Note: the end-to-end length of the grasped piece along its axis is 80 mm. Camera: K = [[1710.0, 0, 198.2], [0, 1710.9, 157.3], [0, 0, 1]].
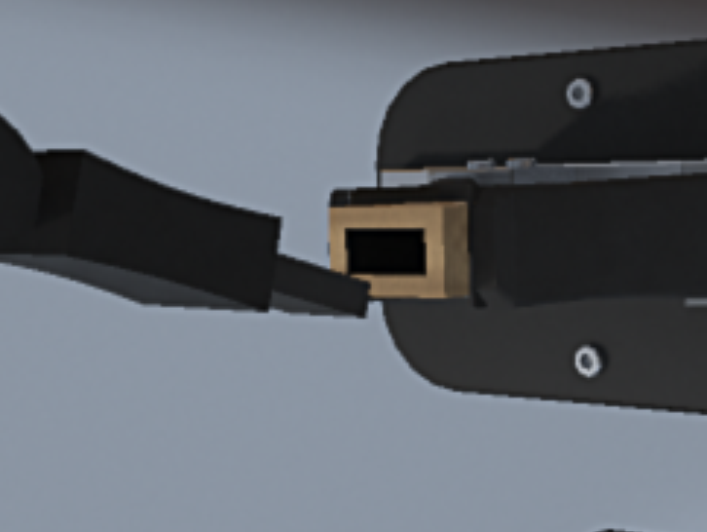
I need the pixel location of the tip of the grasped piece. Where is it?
[332, 299]
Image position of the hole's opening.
[384, 251]
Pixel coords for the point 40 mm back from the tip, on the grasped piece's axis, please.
[80, 223]
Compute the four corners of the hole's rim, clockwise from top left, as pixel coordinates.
[346, 229], [423, 229], [424, 274], [347, 272]
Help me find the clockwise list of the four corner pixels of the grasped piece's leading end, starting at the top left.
[299, 280], [371, 283], [366, 318], [295, 313]
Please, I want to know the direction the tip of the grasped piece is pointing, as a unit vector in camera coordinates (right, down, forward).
[0.66, 0.24, 0.71]
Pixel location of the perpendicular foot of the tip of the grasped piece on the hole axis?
[254, 262]
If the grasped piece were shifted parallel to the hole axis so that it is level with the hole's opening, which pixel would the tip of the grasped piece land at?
[460, 284]
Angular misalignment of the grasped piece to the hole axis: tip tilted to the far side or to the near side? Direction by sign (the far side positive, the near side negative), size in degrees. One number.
1.9
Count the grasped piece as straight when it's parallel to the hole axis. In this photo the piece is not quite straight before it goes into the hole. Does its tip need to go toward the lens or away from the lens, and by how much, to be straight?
Toward the lens, 1.9°
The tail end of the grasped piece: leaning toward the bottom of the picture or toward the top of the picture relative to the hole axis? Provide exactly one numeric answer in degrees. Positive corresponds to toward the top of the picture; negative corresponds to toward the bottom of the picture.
14.3
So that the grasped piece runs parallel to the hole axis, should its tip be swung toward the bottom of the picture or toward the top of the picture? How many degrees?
up, 14.3 degrees
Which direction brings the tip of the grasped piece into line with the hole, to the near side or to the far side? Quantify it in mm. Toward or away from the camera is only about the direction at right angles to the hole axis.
far side, 11.0 mm
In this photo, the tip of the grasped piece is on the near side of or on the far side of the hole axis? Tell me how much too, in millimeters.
near side, 11.0 mm
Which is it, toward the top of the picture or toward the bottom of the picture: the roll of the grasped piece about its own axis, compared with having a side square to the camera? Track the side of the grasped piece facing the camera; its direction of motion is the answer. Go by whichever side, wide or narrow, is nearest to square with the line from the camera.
up
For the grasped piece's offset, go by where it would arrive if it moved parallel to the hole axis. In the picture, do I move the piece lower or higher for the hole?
Move it higher in the picture.
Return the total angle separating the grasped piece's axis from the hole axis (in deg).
14.4 degrees
